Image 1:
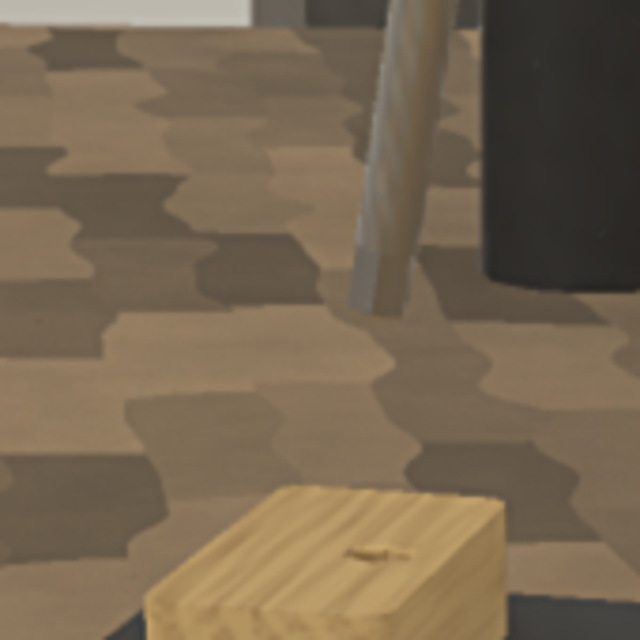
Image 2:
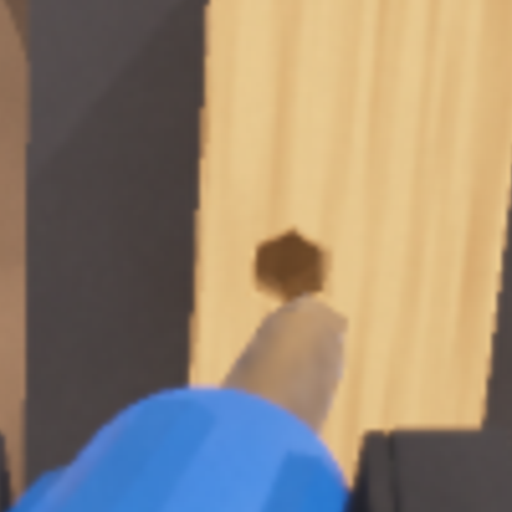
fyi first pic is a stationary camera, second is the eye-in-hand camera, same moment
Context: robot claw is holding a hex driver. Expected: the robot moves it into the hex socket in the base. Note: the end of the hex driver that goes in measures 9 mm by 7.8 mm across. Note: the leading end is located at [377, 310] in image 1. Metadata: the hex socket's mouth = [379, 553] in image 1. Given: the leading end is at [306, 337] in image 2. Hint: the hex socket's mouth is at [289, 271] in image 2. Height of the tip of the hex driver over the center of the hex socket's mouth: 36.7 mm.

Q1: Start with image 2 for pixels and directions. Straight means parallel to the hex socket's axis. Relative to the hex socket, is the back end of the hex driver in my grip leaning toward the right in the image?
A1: No
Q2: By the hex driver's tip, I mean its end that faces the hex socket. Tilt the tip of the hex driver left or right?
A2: Left
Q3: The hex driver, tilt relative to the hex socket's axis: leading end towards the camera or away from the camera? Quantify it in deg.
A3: Away, 10 degrees
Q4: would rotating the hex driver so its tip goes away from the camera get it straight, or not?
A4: no
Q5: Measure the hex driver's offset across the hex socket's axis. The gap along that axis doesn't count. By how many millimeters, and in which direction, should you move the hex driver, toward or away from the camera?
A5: 4.9 mm away from the camera
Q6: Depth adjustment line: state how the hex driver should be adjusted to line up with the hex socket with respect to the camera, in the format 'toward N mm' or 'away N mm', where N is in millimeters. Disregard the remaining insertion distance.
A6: away 4.9 mm
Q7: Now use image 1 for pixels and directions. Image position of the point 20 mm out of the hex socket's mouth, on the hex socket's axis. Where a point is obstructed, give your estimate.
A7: [377, 418]
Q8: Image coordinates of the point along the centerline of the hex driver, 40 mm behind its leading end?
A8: [418, 41]
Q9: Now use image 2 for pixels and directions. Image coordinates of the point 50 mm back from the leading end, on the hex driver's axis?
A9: [233, 483]
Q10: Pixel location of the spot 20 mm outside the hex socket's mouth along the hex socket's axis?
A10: [304, 327]
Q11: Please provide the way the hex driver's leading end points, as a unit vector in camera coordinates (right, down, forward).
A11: [0.19, -0.24, 0.95]
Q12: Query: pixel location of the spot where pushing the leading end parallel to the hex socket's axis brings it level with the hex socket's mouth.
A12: [279, 233]
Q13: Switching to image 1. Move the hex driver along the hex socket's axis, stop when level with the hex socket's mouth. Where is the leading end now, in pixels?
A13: [381, 561]
